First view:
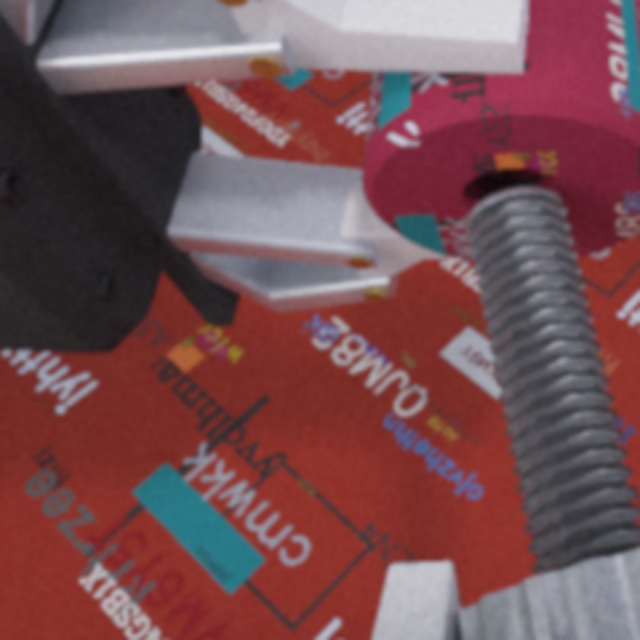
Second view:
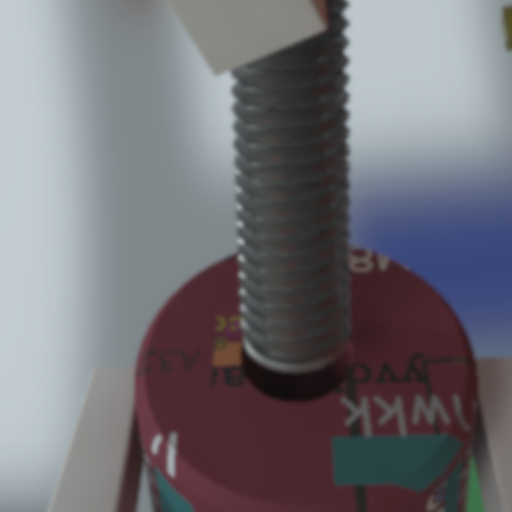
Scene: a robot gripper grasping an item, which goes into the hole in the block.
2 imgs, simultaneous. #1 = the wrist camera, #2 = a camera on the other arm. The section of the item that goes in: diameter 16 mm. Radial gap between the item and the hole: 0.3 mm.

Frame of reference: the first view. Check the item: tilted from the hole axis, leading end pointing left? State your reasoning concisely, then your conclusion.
Leading end at [514, 212]
50 mm back along its center line: [588, 541]
If it were straight, that would be at [517, 551]
The difference has a component of 70.9 px right
At about 7.76 px/mm, that's 70.9 / 7.76 = 9.1 mm
Its rear end leans asin(9.1 / 50) = 10° that way, so its leading end points left
=> Yes
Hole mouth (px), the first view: [514, 195]
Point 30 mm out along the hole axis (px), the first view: [516, 378]
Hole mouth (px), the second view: [296, 353]
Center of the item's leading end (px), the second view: [296, 337]
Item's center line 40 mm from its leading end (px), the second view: [290, 76]
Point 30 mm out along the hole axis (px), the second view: [290, 186]
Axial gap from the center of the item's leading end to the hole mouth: 3.0 mm
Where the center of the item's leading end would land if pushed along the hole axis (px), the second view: [296, 352]
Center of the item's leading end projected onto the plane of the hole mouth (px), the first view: [514, 195]

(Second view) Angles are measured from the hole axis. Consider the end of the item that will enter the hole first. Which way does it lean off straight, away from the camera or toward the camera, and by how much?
Toward the camera, 11°

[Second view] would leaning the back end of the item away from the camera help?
no
